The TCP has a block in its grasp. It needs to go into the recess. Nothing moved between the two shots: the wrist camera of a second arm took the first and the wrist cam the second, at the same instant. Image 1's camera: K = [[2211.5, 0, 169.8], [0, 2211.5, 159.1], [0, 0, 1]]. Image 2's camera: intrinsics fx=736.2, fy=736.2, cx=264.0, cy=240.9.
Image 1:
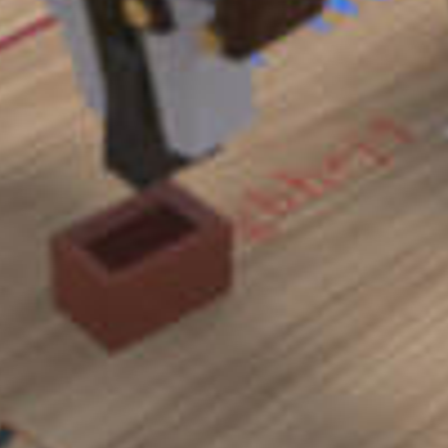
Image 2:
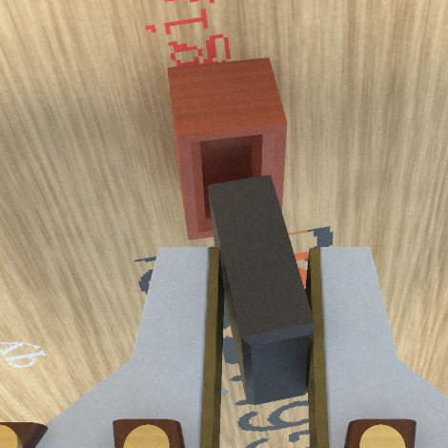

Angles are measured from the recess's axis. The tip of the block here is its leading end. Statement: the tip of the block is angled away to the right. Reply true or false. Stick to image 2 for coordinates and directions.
false
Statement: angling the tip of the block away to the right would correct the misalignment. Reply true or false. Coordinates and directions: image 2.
true
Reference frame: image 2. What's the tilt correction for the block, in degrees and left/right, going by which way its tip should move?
2° right
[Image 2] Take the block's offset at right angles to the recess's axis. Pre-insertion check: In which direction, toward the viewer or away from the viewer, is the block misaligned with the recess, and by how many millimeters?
Toward the viewer, 5 mm
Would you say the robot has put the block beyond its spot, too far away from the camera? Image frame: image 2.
No
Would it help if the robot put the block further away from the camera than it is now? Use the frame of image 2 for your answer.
Yes
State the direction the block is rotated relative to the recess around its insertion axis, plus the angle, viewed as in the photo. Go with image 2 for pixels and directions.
counterclockwise, 2°
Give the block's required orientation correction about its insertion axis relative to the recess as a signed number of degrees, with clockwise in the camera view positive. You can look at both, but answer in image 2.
2°
